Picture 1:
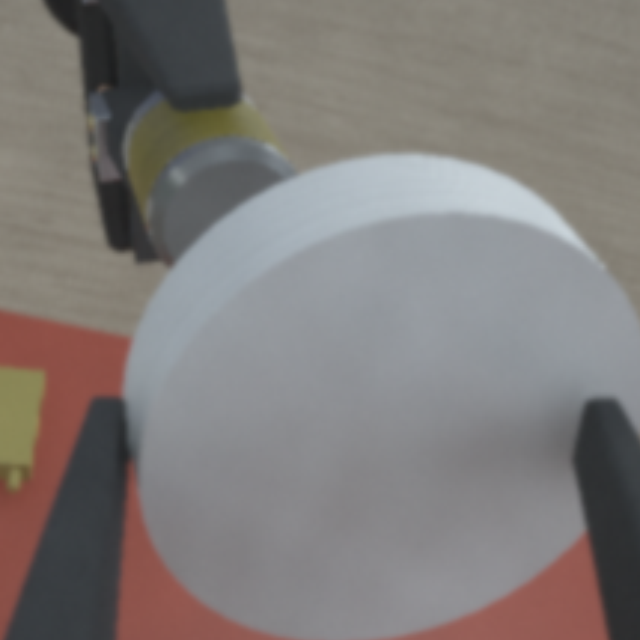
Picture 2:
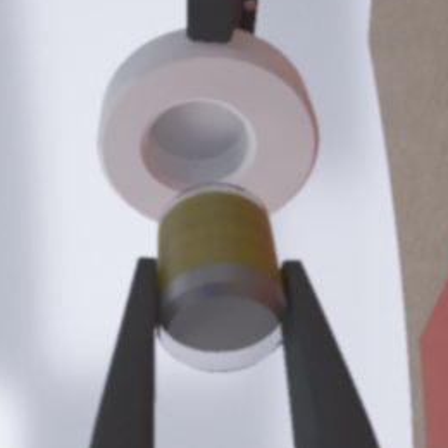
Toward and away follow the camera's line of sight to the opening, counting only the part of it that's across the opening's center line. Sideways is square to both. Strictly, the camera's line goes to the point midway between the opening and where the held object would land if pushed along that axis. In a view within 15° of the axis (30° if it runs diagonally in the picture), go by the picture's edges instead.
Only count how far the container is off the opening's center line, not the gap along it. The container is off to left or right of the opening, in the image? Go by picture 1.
Left
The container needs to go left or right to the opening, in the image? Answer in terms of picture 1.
Right
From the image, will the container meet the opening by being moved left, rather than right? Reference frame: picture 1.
No
